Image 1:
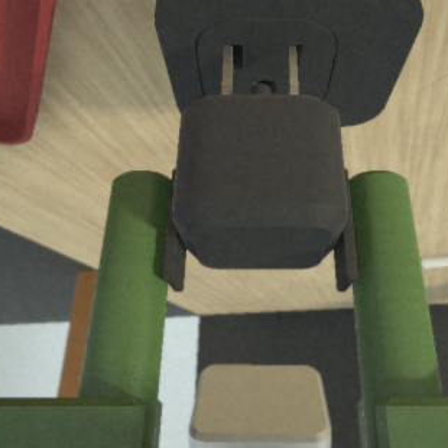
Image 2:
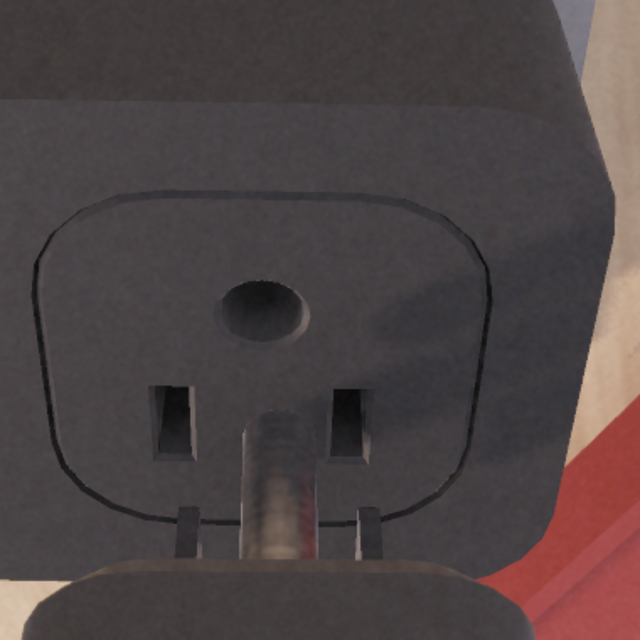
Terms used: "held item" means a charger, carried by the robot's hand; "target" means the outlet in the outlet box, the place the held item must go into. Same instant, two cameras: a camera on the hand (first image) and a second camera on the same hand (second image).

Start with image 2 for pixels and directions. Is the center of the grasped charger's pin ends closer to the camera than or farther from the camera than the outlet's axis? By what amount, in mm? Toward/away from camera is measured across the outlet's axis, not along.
6 mm farther
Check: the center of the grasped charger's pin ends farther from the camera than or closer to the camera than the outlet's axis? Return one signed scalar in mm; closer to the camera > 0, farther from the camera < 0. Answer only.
-6
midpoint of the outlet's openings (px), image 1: x=265, y=72
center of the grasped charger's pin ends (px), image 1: x=260, y=71
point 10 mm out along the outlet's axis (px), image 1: x=266, y=109
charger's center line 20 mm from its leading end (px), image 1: x=260, y=154
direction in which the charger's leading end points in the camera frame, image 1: [0.00, -0.90, 0.44]
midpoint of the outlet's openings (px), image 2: x=261, y=376
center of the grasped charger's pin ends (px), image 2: x=279, y=485
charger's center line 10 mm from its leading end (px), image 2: x=278, y=610
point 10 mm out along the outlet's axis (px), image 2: x=257, y=491
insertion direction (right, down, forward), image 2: [0.01, -0.60, 0.80]
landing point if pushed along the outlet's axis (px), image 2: x=279, y=434
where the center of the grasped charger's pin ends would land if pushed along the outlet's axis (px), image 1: x=259, y=55
